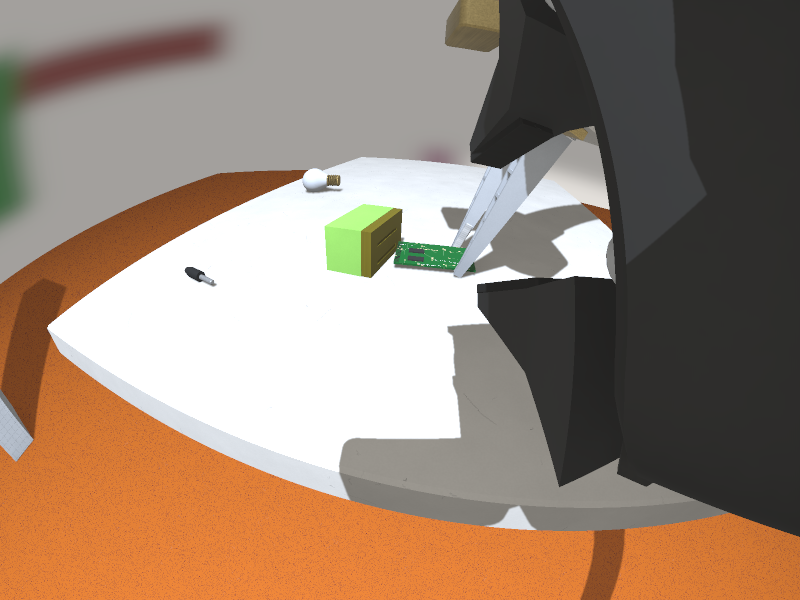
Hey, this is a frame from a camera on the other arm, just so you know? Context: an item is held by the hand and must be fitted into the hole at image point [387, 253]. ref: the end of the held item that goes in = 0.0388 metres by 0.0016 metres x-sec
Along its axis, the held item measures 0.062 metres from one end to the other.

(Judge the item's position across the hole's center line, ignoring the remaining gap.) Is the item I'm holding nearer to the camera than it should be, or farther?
It's farther than it should be.
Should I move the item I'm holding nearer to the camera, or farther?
I should move it nearer.
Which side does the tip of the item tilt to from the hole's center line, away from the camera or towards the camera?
Towards
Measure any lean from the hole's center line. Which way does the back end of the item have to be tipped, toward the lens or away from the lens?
Toward the lens
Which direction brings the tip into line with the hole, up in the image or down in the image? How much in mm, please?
2.2 mm down
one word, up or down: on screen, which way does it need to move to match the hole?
down
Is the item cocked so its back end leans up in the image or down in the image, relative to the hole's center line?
Up
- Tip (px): [396, 251]
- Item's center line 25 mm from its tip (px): [427, 254]
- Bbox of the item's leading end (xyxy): [393, 241, 398, 263]
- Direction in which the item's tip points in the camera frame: [-0.99, -0.10, 0.04]
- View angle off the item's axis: 86°
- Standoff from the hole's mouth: 4.7 mm
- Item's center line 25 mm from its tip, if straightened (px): [426, 257]
